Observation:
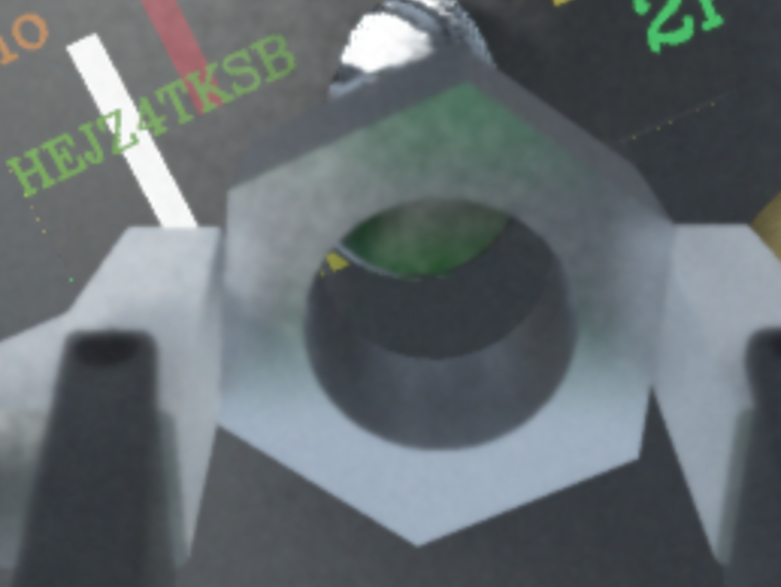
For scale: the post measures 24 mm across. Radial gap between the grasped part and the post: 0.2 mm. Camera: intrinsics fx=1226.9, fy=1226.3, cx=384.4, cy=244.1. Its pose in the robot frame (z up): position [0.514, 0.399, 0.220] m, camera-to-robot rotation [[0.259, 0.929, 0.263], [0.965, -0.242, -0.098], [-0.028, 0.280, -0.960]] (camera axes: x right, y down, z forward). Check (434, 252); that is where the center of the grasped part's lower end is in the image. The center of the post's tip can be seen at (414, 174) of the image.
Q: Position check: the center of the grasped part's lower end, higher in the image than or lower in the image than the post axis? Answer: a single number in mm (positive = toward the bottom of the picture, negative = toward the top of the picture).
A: 8.1
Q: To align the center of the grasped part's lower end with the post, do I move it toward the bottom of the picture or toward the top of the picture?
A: up
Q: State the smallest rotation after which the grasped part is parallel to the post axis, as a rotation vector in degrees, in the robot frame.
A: [0, -3, 0]
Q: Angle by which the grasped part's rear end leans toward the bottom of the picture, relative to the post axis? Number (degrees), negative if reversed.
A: 3
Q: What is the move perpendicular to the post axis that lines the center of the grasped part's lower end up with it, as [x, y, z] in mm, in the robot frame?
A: [-8.4, 0.0, 0.0]
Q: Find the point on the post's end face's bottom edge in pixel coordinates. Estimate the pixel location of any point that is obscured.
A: (413, 274)
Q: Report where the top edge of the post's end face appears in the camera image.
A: (415, 69)
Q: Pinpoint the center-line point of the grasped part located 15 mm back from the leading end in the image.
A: (438, 306)
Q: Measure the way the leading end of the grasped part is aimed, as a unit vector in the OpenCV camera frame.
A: [0.01, -0.32, 0.95]
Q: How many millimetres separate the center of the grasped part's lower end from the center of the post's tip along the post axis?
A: Can't tell exactly when looking along the axis: probably 0 to 9 mm. A side view would help.
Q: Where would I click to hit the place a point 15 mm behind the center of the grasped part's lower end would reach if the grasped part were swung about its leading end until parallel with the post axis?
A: (436, 299)
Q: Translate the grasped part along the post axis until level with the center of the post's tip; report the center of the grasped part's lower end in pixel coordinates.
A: (434, 249)
